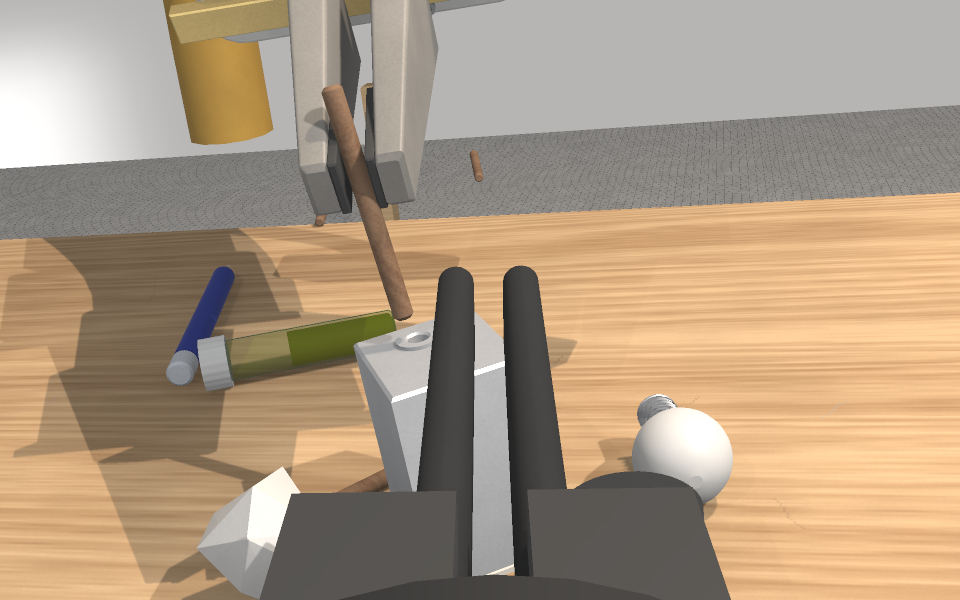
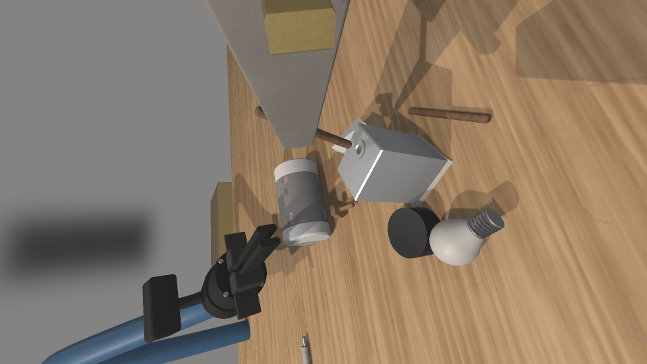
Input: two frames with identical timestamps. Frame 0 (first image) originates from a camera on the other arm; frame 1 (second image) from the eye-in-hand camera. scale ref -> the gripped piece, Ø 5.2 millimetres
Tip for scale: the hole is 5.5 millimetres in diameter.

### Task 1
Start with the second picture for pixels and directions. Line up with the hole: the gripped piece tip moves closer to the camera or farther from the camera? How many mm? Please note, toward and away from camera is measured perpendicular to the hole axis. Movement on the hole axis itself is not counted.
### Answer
1.5 mm closer

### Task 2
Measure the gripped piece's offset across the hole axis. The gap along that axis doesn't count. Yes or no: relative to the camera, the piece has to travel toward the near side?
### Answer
Yes

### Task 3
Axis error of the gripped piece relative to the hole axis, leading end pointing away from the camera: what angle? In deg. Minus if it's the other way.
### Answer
1

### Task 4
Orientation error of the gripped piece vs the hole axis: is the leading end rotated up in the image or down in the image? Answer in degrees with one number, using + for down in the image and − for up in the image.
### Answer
9

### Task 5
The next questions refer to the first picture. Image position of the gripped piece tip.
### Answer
x=404, y=318

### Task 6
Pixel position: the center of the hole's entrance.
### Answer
x=417, y=337

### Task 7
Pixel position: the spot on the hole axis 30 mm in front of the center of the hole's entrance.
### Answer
x=392, y=226

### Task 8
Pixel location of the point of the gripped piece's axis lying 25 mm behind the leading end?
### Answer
x=374, y=224

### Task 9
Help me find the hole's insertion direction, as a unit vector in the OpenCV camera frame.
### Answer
[0.18, 0.91, 0.38]

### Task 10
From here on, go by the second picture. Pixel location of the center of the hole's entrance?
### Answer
x=358, y=149

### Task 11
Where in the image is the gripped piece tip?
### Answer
x=350, y=145

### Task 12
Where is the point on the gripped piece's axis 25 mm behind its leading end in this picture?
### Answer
x=315, y=132

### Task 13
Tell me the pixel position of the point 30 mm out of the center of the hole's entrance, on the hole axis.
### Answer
x=315, y=142

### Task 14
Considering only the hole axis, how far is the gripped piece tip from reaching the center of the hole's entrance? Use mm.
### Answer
5.6 mm

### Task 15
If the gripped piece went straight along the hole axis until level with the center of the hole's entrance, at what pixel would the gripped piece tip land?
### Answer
x=357, y=146

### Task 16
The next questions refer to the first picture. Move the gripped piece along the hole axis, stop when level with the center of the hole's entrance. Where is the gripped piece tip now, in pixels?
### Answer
x=409, y=338
